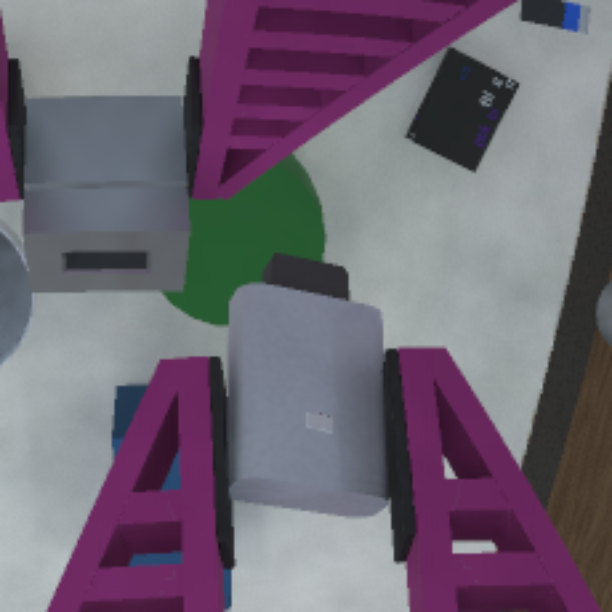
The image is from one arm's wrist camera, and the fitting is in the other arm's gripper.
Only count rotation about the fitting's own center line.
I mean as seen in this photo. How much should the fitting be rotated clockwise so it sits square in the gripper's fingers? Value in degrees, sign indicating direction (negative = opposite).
-21
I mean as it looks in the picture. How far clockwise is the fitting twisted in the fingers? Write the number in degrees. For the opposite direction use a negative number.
+21
